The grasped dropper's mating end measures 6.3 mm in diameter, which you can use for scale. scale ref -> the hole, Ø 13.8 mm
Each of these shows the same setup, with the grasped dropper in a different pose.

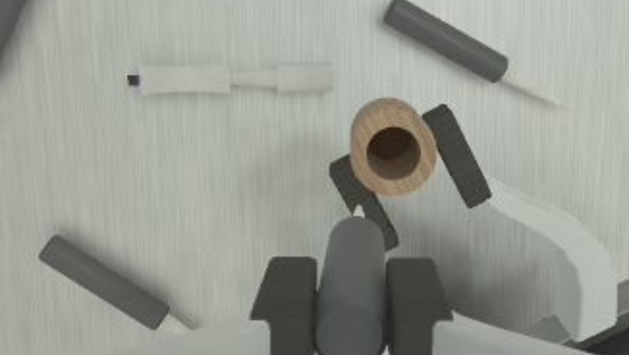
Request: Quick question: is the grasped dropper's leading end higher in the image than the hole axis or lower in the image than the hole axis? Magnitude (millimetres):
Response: lower, 11.6 mm

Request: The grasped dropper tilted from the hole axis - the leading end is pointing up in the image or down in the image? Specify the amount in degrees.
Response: 0°

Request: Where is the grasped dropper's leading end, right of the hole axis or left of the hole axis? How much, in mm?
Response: left, 8.8 mm

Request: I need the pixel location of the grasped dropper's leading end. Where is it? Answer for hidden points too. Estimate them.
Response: [359, 207]

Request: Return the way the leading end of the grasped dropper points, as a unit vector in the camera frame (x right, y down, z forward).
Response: [0.02, -0.25, 0.97]

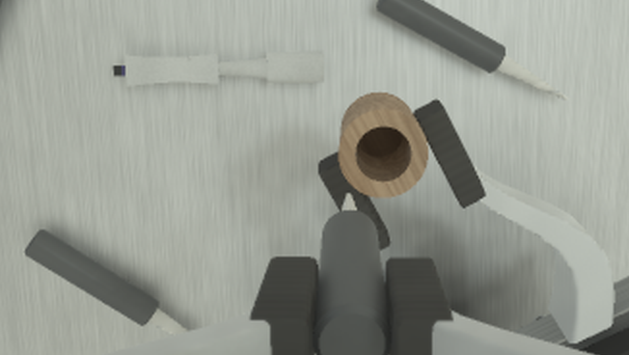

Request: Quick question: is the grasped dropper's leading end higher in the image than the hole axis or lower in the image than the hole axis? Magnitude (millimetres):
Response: lower, 9.3 mm

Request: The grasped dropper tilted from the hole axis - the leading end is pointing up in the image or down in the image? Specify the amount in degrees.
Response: up, 1°

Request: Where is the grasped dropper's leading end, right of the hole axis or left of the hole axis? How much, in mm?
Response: left, 8.5 mm

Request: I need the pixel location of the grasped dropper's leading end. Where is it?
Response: [348, 195]

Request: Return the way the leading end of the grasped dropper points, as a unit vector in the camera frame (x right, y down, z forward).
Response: [-0.02, -0.30, 0.95]

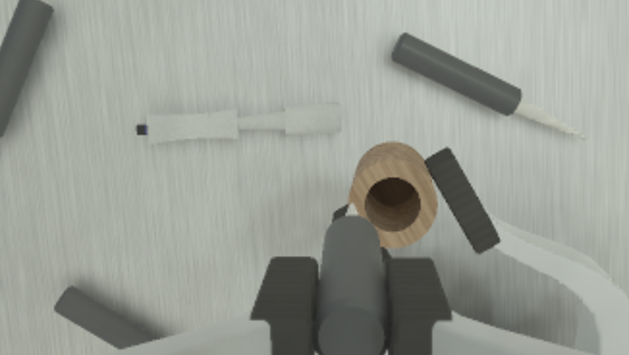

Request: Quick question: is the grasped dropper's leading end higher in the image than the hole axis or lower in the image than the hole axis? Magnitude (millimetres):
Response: higher, 0.1 mm

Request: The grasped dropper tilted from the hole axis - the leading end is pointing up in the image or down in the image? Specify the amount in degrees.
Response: up, 1°

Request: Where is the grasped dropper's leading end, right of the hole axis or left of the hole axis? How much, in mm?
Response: left, 9.9 mm

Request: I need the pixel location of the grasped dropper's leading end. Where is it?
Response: [352, 205]

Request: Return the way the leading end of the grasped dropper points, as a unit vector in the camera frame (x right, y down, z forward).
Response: [0.00, -0.26, 0.97]

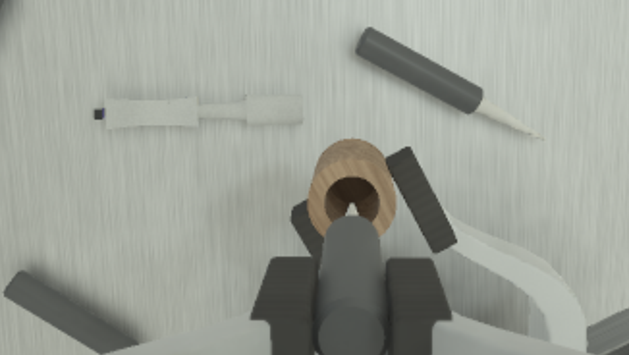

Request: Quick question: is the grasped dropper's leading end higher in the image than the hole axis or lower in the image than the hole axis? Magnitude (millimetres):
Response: 0.0 mm

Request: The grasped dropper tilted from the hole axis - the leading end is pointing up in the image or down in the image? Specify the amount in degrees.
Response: 0°

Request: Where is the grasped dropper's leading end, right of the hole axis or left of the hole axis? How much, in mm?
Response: 0.0 mm

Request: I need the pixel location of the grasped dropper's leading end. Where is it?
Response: [352, 205]

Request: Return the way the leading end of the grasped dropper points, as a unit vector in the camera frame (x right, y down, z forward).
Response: [0.00, -0.26, 0.97]

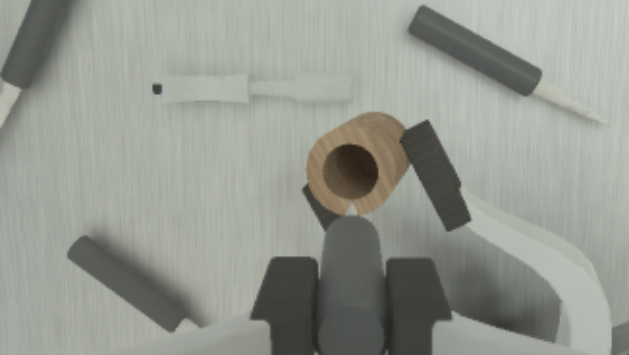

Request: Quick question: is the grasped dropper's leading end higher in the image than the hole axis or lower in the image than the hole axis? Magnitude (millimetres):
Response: lower, 8.0 mm

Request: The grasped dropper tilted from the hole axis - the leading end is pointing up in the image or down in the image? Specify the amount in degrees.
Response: 0°

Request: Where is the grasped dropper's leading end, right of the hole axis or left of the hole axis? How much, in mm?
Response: right, 0.7 mm

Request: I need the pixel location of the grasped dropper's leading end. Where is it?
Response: [352, 205]

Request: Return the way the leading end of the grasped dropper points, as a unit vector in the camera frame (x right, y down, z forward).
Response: [0.00, -0.26, 0.97]

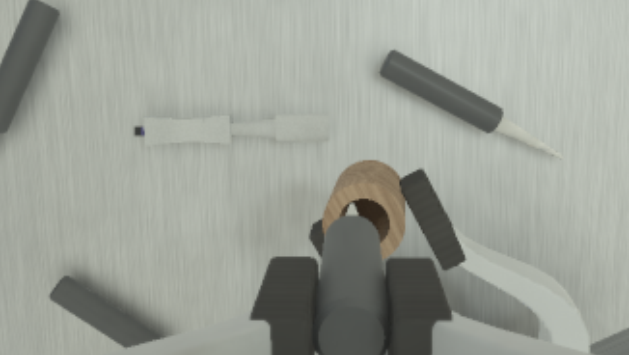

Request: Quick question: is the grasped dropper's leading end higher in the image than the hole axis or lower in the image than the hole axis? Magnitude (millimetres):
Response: higher, 8.3 mm

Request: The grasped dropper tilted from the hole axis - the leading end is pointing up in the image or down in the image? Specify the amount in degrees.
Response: 0°

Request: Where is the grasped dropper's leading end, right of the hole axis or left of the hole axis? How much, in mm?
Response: left, 2.2 mm

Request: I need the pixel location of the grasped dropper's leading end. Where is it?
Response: [352, 205]

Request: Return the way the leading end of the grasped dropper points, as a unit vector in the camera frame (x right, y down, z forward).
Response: [0.00, -0.26, 0.97]

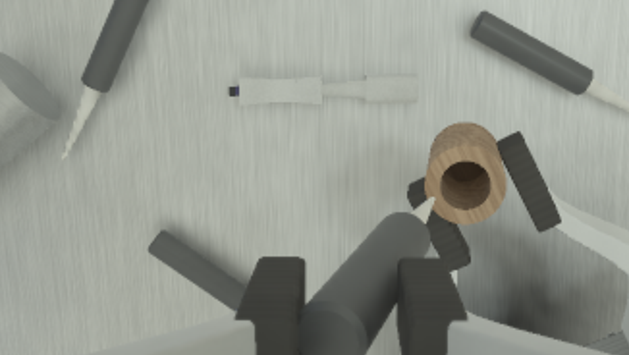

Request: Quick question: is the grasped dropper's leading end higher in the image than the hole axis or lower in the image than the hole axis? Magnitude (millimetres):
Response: higher, 3.0 mm

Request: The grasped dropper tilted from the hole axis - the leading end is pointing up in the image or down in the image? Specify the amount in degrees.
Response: down, 1°

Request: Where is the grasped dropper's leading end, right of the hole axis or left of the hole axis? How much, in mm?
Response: left, 8.2 mm

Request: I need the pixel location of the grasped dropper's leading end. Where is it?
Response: [432, 199]

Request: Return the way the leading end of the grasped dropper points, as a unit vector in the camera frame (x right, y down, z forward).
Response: [0.27, -0.28, 0.92]
